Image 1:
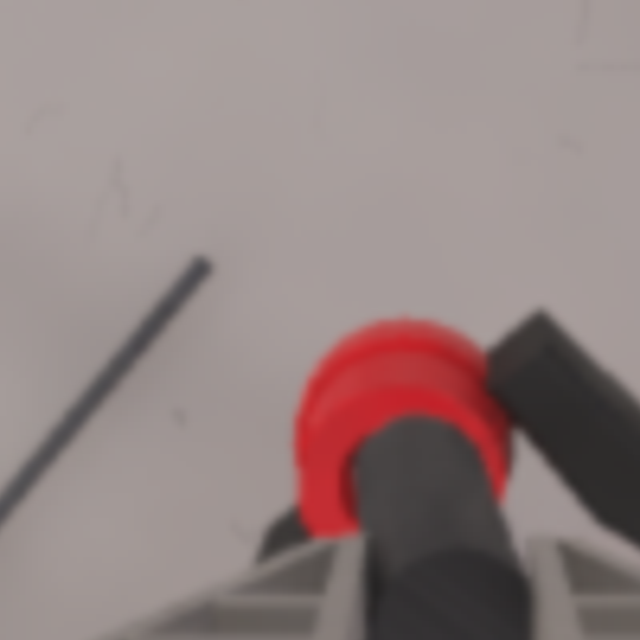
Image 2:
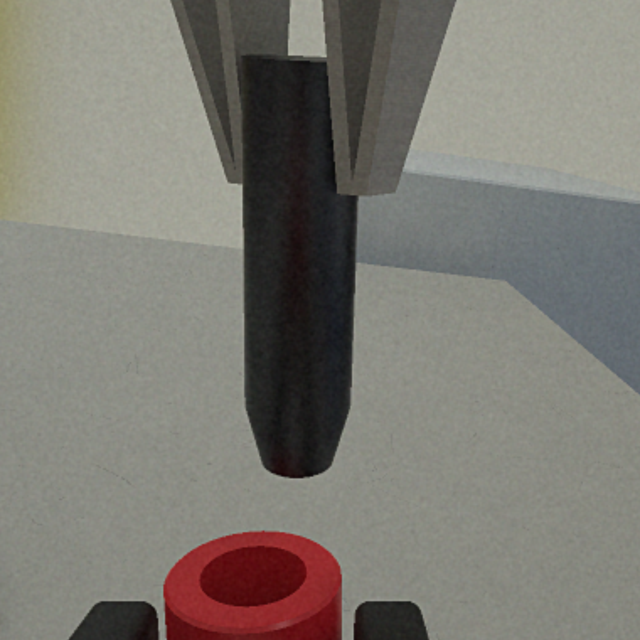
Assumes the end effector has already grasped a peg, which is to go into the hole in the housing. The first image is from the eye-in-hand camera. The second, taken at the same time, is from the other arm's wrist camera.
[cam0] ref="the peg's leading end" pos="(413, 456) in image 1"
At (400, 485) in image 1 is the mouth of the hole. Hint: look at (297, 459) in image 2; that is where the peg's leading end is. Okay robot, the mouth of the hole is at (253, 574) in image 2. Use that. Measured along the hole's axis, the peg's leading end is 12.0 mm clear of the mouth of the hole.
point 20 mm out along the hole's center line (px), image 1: (395, 545)
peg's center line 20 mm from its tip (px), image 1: (431, 527)
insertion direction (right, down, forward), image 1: [0.00, -0.18, 0.98]
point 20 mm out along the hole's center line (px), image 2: (247, 401)
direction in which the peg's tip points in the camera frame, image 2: [-0.04, 0.95, 0.32]
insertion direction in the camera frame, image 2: [0.00, 0.97, 0.23]
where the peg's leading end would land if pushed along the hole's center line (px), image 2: (299, 557)
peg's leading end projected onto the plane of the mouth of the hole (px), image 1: (415, 426)
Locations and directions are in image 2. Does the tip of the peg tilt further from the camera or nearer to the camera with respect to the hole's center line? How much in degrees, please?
5 degrees further
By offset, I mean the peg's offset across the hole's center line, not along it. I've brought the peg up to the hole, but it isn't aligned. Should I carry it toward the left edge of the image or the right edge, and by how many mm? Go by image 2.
The left edge, 5 mm
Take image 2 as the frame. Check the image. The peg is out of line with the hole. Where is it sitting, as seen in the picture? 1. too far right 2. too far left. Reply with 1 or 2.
1
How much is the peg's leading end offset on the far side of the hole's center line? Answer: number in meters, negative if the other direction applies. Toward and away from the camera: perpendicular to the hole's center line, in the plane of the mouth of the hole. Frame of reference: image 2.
0.003
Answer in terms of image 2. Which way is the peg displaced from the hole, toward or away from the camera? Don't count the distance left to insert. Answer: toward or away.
away
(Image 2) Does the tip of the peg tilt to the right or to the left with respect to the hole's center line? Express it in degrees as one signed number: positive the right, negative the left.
-2
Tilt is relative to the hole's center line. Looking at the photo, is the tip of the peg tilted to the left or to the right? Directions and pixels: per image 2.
To the left.
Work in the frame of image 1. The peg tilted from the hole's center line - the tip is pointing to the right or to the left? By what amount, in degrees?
5 degrees left
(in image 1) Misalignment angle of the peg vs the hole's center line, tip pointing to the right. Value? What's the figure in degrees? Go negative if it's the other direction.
-5
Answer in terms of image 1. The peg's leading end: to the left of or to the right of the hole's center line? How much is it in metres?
0.001 m right
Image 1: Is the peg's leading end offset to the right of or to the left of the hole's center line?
right
